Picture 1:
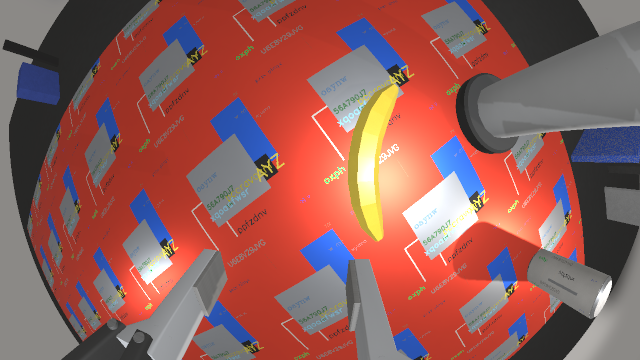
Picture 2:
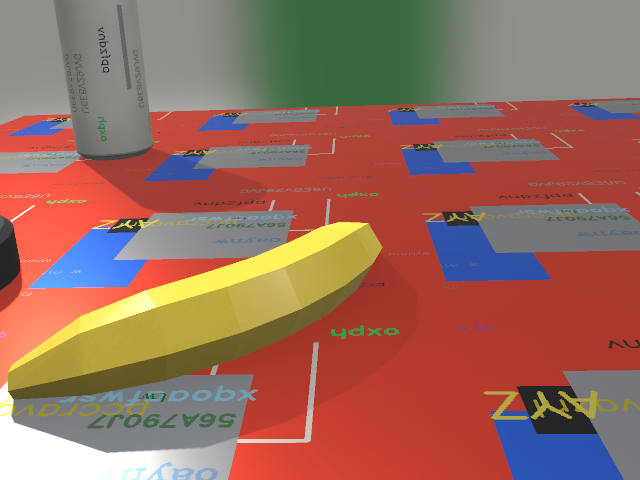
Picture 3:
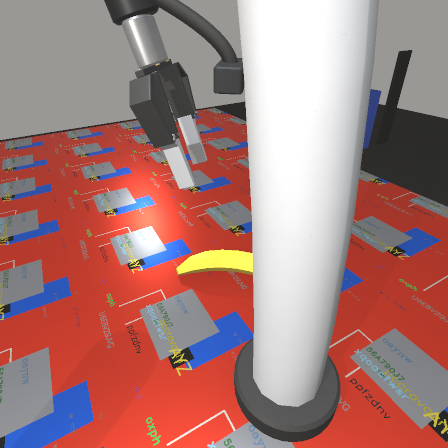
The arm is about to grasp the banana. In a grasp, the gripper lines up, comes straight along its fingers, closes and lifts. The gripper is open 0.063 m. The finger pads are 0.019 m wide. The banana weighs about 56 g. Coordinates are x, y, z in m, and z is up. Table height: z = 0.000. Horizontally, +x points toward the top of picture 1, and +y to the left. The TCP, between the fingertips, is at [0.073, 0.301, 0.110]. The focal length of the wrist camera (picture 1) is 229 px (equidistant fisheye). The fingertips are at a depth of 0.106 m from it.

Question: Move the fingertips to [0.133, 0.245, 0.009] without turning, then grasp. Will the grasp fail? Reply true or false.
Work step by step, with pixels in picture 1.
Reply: Open fingertips: [329, 156] and [397, 158]
Their height above the table: 0.009 m
Way in: clear.
The fingers overlap it by 0.018 m from their tips.
Width at the pads: 0.029 m
Once gripped, the pads press on it about 5° from head-on.
Weight: about 56 g
Center of mass: [370, 158]
The pads can hold that.
Answer: false

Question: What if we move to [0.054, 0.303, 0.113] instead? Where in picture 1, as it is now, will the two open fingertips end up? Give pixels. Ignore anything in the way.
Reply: [223, 298] and [342, 309]

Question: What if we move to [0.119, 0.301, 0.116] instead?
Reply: [212, 178] and [350, 181]
